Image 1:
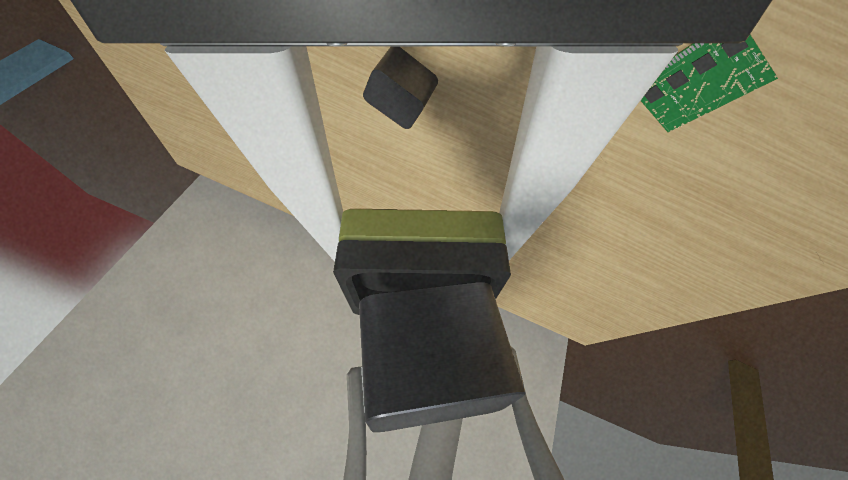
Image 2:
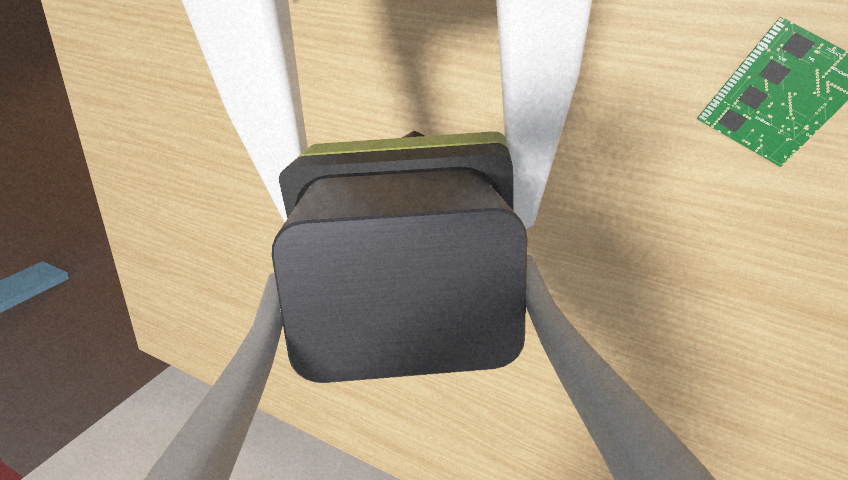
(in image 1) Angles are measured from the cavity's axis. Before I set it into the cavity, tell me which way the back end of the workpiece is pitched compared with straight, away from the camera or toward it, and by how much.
Toward the camera by 5°

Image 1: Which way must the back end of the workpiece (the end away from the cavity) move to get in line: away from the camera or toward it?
Away from the camera

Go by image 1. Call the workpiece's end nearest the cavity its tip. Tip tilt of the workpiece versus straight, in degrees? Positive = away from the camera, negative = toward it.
+5°

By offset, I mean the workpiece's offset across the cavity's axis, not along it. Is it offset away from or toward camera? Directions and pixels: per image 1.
Toward

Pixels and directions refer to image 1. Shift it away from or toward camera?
Away

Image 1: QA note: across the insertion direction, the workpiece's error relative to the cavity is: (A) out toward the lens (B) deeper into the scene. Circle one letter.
A

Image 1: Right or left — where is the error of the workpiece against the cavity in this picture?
Right

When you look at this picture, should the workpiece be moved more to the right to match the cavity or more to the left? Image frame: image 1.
left

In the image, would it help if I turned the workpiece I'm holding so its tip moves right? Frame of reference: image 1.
Yes

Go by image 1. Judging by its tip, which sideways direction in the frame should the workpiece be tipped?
Right

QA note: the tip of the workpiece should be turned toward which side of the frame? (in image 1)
Right

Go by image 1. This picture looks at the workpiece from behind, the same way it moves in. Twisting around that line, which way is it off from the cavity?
Clockwise.
